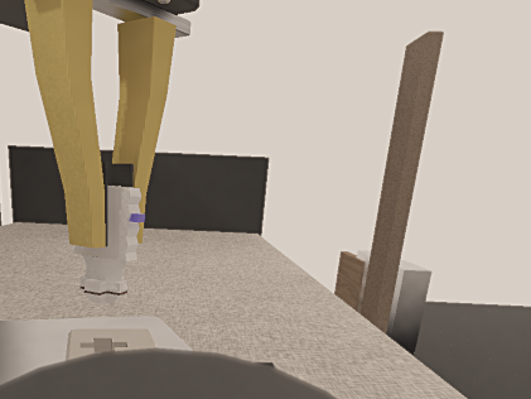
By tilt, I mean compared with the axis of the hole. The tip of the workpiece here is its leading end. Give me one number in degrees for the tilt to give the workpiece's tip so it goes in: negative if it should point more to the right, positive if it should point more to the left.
-3°

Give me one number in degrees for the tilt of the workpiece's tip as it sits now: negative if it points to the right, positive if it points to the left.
+3°

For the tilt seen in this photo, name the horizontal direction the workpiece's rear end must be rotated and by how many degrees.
Left, 3°
